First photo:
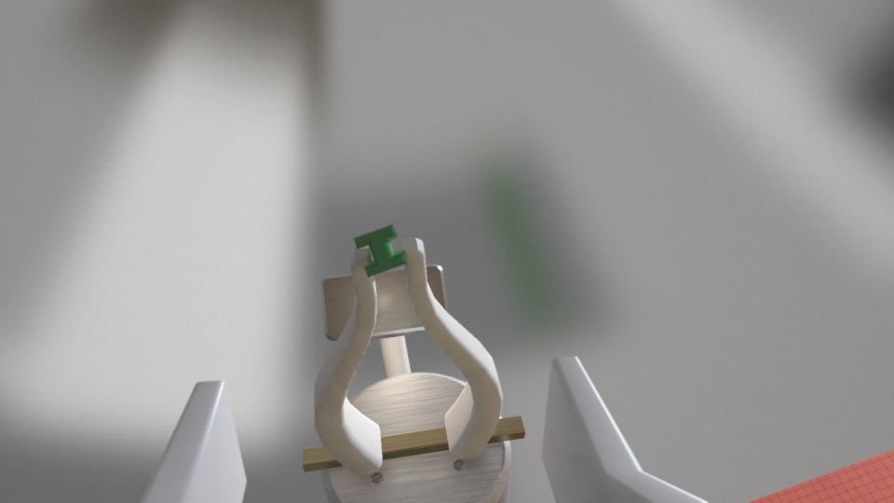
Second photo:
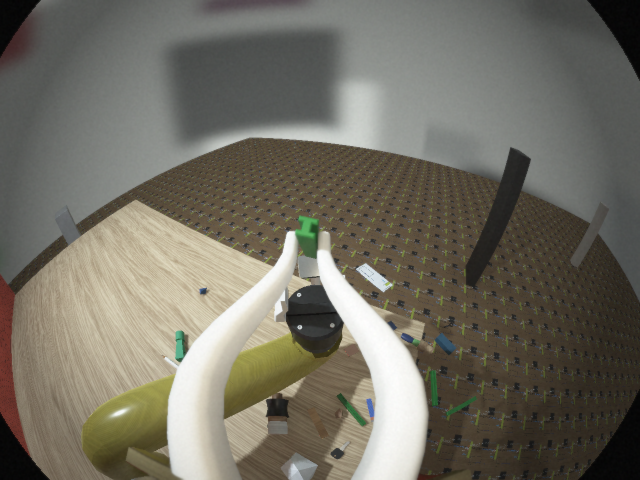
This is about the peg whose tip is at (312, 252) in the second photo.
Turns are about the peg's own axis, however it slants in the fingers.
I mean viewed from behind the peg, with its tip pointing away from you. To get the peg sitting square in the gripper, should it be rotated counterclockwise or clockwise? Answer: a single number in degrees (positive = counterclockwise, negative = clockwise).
12.6
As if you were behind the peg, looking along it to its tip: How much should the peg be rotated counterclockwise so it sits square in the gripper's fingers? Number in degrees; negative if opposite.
12.6
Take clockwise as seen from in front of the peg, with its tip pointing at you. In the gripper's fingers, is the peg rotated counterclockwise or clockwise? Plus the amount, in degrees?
Counterclockwise, 12.6°
